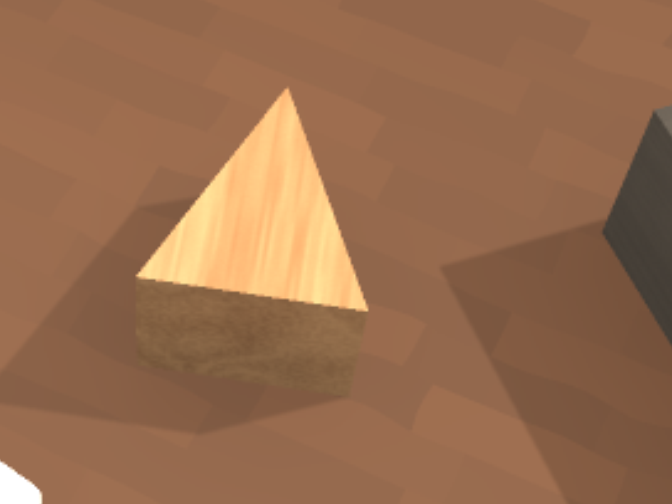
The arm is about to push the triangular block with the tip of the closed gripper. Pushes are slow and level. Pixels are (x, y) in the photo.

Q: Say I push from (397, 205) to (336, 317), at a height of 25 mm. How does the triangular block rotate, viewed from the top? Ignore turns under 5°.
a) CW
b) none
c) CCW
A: a
